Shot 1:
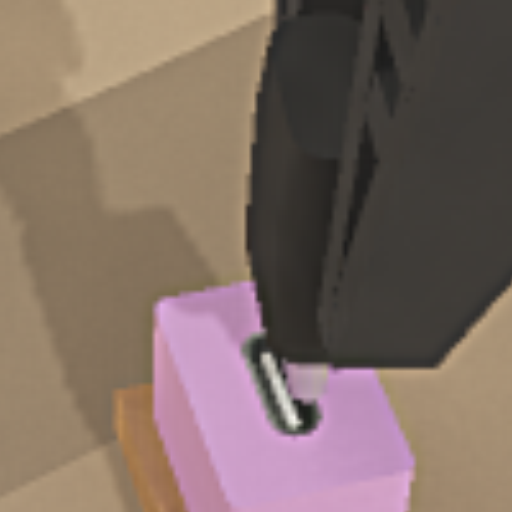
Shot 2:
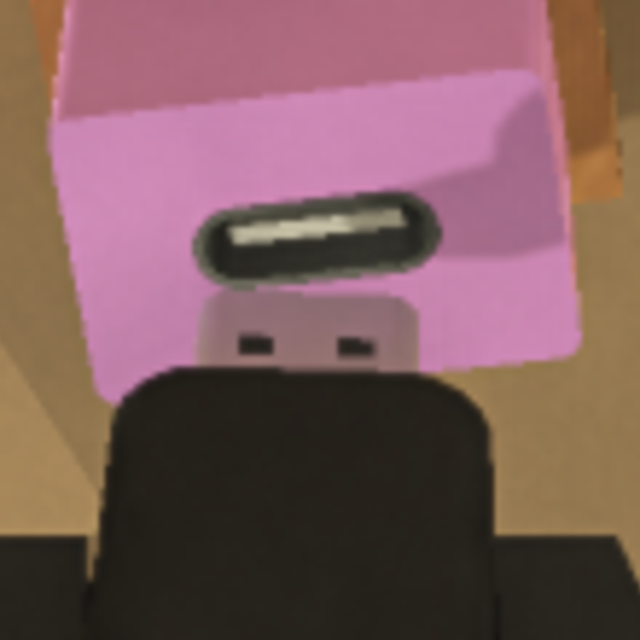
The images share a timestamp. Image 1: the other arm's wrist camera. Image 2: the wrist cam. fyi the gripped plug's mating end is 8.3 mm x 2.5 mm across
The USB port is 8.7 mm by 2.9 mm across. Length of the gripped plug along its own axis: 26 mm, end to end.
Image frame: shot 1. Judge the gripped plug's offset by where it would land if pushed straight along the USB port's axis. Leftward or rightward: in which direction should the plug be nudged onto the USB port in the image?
Leftward

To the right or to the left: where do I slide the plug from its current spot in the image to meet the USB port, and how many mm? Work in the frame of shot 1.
To the left, 1.1 mm

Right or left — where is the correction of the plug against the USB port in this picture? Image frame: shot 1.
Left

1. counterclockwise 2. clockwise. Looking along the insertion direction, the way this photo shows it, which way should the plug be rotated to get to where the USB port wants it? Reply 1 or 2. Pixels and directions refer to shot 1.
1
